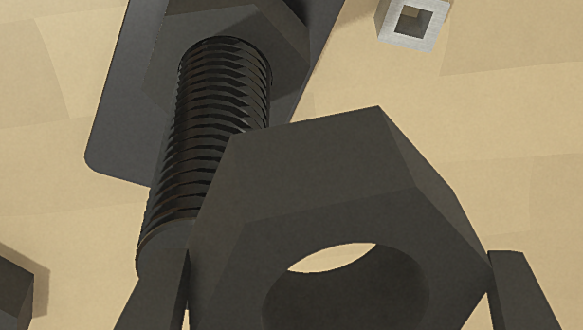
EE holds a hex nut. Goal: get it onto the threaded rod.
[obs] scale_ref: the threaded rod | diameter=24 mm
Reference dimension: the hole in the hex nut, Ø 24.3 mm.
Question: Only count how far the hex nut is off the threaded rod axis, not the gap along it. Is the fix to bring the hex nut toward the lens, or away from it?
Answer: Away from the lens, 20.9 mm.
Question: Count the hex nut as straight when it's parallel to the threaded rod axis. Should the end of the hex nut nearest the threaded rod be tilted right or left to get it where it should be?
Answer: right
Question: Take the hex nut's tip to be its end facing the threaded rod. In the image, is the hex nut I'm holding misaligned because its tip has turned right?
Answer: No
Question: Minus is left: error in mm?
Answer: 20.4 mm
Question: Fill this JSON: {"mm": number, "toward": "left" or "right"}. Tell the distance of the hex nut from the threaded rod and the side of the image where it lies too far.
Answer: {"mm": 20.4, "toward": "right"}
